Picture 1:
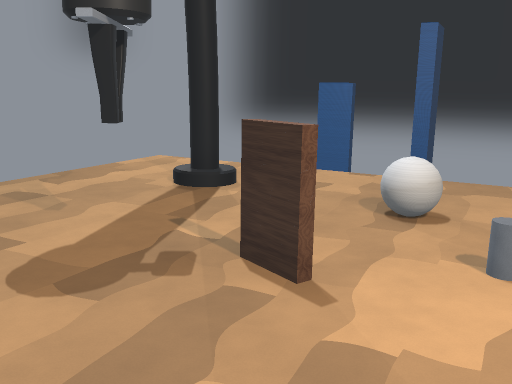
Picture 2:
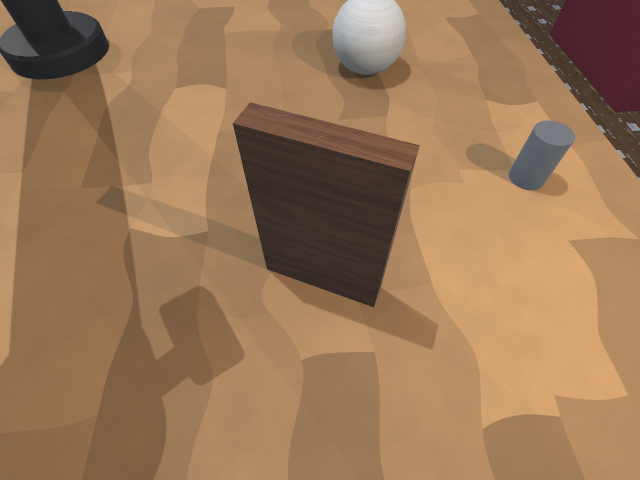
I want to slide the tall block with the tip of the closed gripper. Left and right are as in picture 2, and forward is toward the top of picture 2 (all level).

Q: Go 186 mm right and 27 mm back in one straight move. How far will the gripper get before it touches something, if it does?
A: All the way
